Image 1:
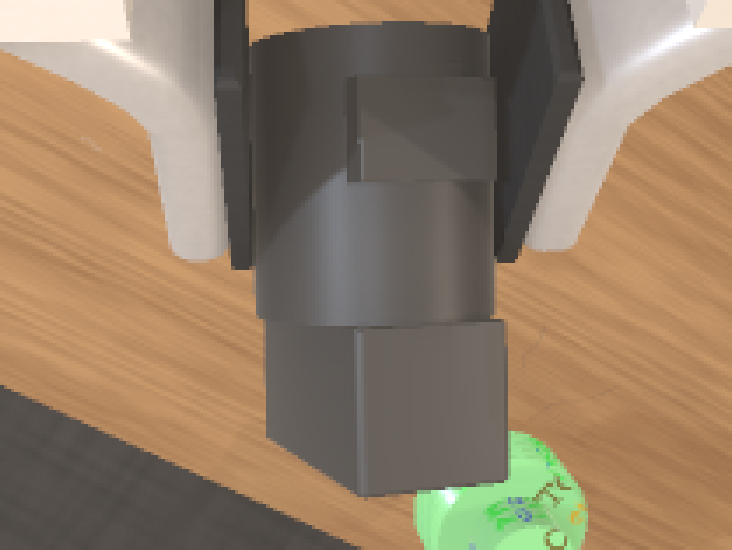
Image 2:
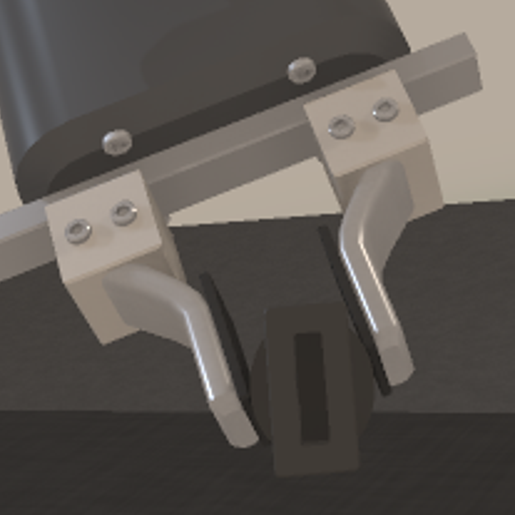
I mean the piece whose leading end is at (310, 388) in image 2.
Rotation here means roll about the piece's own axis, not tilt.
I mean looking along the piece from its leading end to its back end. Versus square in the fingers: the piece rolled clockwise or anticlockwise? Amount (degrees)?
17° clockwise
